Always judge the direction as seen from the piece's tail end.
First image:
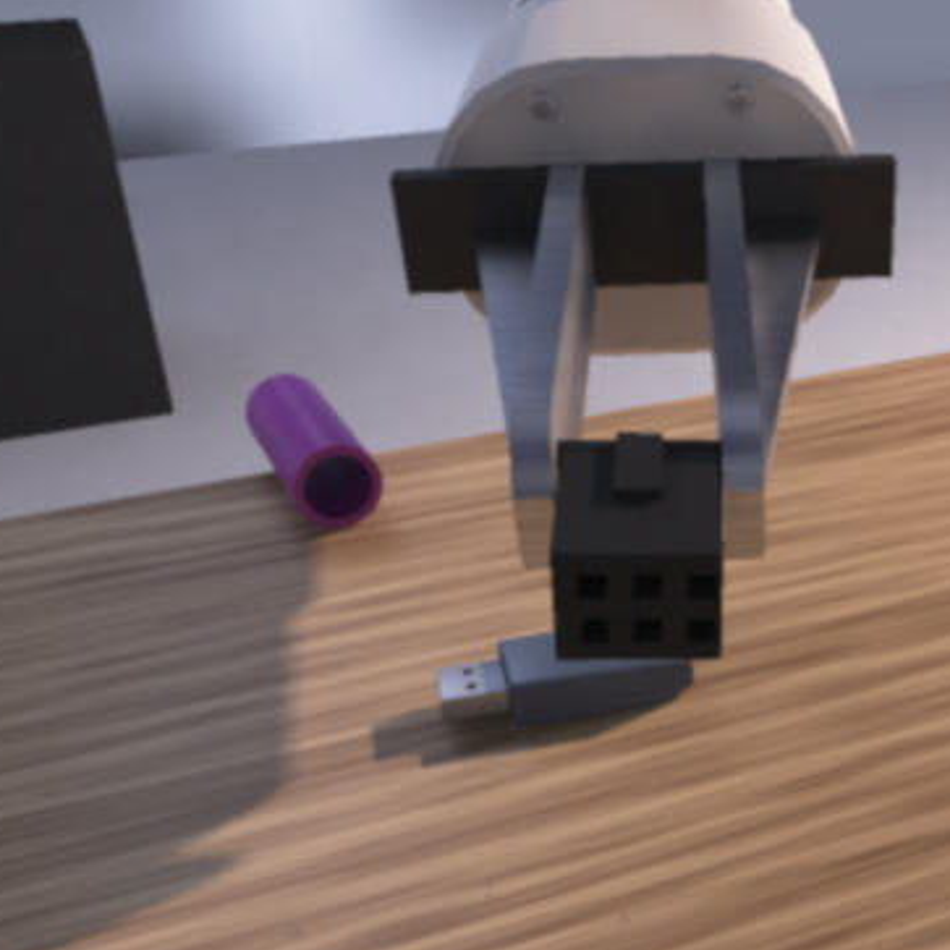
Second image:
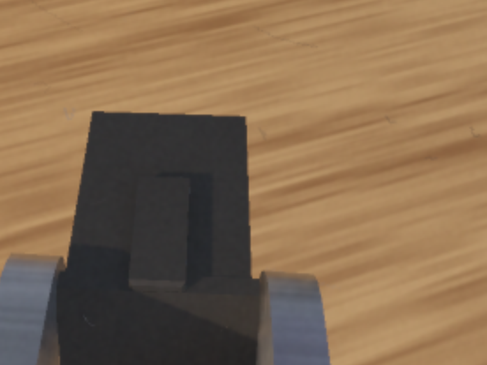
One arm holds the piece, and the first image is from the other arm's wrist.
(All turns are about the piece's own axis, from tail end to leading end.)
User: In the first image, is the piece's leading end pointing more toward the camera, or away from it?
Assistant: Toward
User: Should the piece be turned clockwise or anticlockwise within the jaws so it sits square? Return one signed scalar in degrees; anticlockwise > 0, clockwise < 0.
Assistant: -2.7
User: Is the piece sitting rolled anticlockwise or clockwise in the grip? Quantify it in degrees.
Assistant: 2.7° anticlockwise
